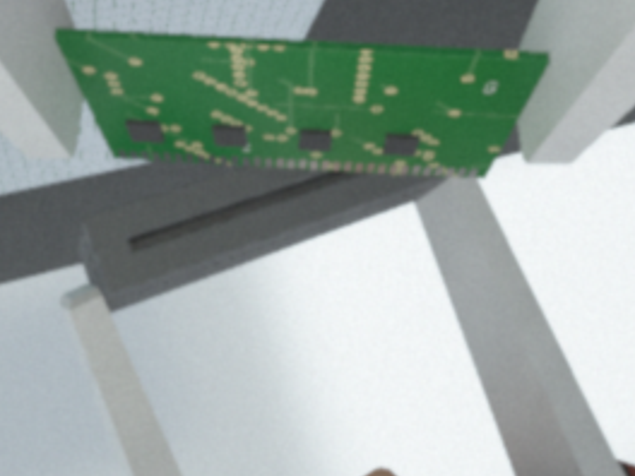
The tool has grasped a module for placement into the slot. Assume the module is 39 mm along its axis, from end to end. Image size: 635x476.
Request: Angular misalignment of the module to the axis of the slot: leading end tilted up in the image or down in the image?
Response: down

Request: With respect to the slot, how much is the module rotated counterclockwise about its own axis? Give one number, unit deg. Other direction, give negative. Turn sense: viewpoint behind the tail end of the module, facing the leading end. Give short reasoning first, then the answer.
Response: Across its leading end, its midline runs from (121, 155) to (477, 174)
Matched to the slot, that would run from (129, 234) to (454, 100)
So it's rolled about 28° clockwise
=> -28

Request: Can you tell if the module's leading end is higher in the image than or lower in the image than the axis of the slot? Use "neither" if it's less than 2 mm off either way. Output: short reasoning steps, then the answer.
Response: Leading end at (298, 165), slot at (291, 189)
Gap along the axis ≈ 16.9 mm
Pushed straight in, it lands at (273, 194)
Its miss has a component of 6.6 px down in the image
Scale that way ≈ 4.73 px/mm
Offset = 6.6 / 4.73 = 1.4 mm
=> neither

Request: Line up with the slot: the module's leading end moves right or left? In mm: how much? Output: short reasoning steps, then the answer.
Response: Leading end at (298, 165), slot at (291, 189)
Gap along the axis ≈ 16.9 mm
Pushed straight in, it lands at (273, 194)
Its miss has a component of 18.6 px left
Scale that way ≈ 4.83 px/mm
Offset = 18.6 / 4.83 = 3.9 mm
=> 3.9 mm right

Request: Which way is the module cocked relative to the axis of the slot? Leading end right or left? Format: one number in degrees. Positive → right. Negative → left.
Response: 17

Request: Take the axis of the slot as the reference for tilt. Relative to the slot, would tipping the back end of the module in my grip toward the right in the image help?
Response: Yes

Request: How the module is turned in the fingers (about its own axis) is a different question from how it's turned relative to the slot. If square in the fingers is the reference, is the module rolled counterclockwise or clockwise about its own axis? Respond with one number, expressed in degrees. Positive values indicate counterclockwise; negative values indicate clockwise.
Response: -3
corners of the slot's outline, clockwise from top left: (130, 236), (423, 140), (427, 150), (134, 249)
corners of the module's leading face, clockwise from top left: (122, 151), (477, 170), (478, 178), (120, 159)
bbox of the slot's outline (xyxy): [130, 140, 427, 249]
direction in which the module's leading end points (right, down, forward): [0.00, 0.44, 0.90]
